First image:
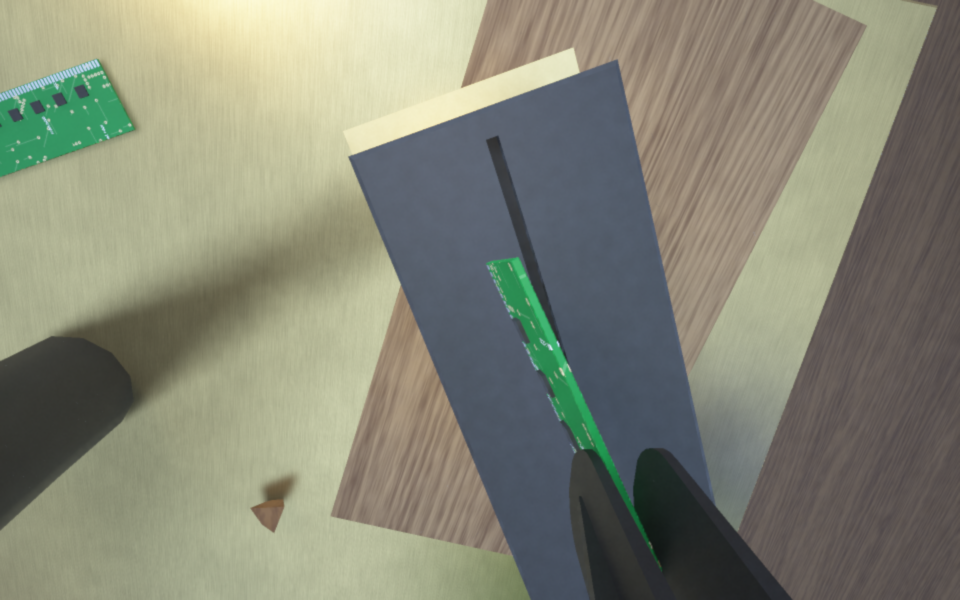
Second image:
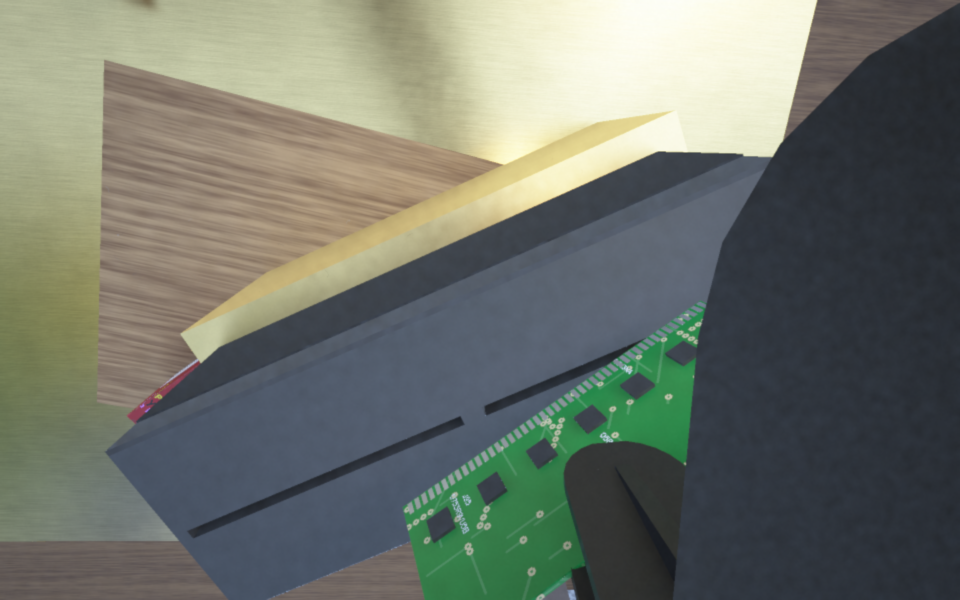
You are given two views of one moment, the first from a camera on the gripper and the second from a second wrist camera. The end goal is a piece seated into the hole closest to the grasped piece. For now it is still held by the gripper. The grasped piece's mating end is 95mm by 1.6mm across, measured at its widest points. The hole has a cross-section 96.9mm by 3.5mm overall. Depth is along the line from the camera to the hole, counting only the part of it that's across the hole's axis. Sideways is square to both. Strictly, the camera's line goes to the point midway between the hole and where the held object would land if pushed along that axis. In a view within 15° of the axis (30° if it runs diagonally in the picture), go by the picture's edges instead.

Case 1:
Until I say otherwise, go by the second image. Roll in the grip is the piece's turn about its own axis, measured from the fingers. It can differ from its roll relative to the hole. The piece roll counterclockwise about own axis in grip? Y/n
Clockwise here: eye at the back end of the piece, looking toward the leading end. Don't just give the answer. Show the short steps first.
Across its leading end, its midline runs from (412, 502) to (693, 307)
Square in the fingers, that would run from (385, 440) to (699, 369)
So it's rolled about 26° counterclockwise
So: yes
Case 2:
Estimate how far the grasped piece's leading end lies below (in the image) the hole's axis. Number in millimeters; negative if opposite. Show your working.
Leading end at (558, 401), hole at (629, 350)
Gap along the axis ≈ 20.9 mm
Pushed straight in, it lands at (542, 366)
Its miss has a component of 13.7 px down in the image
Scale that way ≈ 3.02 px/mm
Offset = 13.7 / 3.02 = 4.5 mm
So: 4.5
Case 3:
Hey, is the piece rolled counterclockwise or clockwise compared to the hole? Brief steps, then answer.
Across its leading end, its midline runs from (412, 502) to (693, 307)
Matched to the hole, that would run from (404, 492) to (697, 319)
So it's rolled about 5° counterclockwise
So: counterclockwise
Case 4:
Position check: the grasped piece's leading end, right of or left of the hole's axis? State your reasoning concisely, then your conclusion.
Leading end at (558, 401), hole at (629, 350)
Gap along the axis ≈ 20.9 mm
Pushed straight in, it lands at (542, 366)
Its miss has a component of 85.6 px left
Scale that way ≈ 3.24 px/mm
Offset = 85.6 / 3.24 = 26.4 mm
So: left
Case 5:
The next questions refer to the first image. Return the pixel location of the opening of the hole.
(544, 304)
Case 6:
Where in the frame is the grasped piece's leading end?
(564, 424)
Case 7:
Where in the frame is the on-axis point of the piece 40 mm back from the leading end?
(622, 494)
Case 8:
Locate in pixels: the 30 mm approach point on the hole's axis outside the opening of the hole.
(569, 345)
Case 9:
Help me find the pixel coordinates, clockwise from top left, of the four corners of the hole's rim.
(486, 142), (499, 138), (590, 434), (580, 438)
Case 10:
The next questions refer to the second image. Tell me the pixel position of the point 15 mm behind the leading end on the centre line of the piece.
(587, 433)
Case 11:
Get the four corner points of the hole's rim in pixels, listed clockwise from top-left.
(483, 406), (778, 282), (780, 292), (487, 415)
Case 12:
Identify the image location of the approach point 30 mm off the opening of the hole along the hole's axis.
(674, 400)
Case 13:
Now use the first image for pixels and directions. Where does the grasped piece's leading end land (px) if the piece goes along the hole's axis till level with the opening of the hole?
(548, 386)
